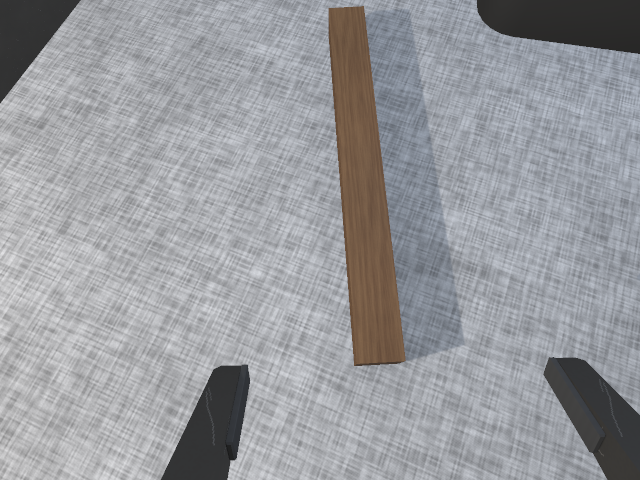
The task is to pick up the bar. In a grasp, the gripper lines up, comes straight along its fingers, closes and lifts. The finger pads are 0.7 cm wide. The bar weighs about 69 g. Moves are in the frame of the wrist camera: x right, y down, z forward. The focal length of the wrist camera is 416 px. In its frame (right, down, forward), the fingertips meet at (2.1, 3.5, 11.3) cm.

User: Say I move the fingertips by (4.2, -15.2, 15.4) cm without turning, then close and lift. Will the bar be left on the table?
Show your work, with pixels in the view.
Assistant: Open fingertips: (354, 59) and (479, 55)
Their height above the table: 1.5 cm
Way in: a finger hits the bar at (356, 68).
Answer: Yes.

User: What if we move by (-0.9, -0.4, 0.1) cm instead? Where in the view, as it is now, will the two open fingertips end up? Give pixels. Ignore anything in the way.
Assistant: (217, 356) and (510, 349)
